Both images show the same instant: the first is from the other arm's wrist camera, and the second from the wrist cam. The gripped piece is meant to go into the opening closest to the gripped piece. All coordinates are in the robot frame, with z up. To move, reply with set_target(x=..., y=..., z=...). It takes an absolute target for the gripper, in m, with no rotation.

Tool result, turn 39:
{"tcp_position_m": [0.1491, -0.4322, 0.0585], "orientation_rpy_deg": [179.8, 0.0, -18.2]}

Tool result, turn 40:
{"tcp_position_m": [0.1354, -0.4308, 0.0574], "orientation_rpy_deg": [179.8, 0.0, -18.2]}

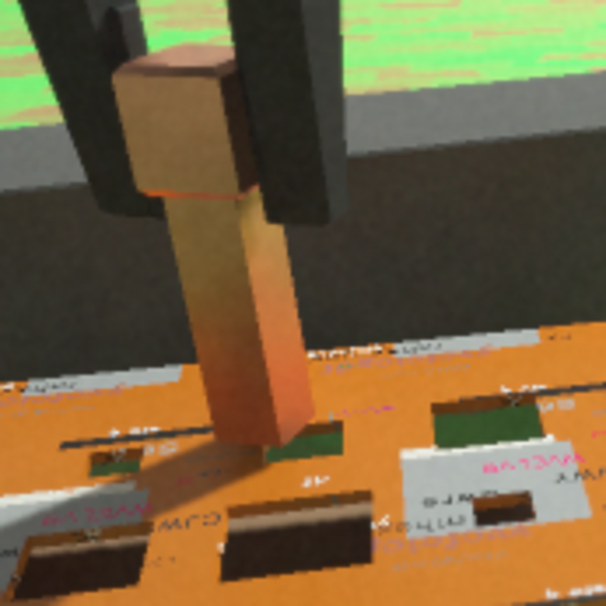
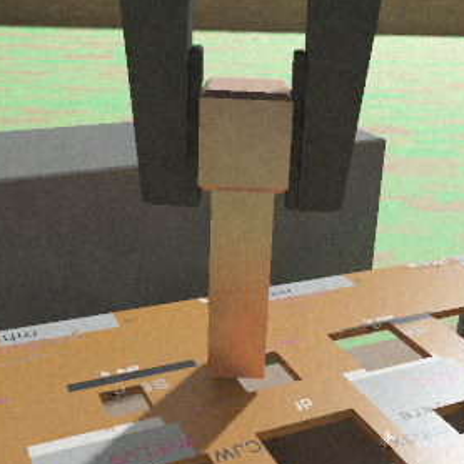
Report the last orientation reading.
[179.8, 0.0, -18.2]
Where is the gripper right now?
[0.1354, -0.4308, 0.0574]
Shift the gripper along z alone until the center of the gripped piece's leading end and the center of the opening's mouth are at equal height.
set_target(x=0.1354, y=-0.4308, z=0.0555)
